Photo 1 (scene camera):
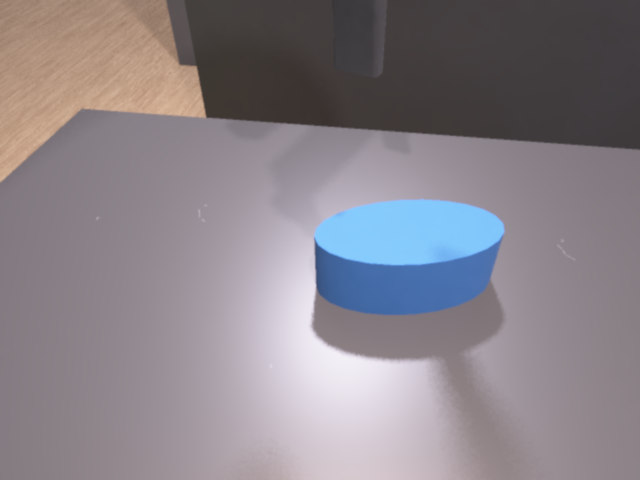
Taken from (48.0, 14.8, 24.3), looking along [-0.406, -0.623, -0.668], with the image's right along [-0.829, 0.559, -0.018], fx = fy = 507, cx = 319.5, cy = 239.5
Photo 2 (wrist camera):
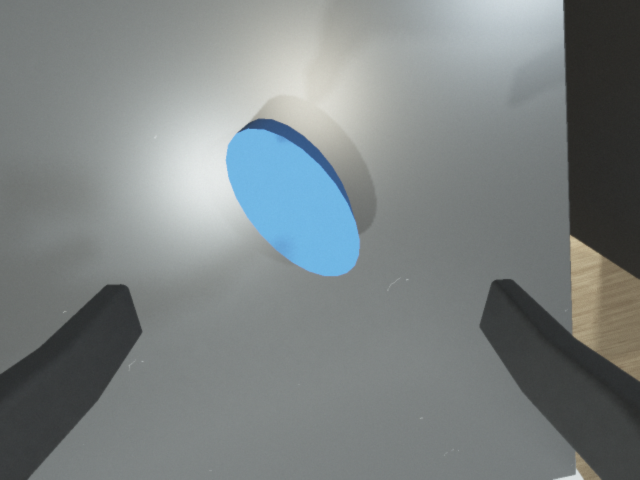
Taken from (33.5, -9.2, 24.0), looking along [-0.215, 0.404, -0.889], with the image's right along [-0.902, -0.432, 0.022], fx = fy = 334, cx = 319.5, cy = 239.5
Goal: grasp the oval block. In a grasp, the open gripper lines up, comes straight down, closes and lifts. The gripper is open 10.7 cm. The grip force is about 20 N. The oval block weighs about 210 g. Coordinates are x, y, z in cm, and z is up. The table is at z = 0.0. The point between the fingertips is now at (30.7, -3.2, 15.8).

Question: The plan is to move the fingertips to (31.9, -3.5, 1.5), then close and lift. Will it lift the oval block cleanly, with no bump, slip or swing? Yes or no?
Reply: Yes

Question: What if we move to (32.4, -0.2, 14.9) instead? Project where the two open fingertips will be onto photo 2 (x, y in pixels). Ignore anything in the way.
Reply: (81, 340) and (383, 335)

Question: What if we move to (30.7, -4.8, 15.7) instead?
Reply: (149, 267) and (517, 263)
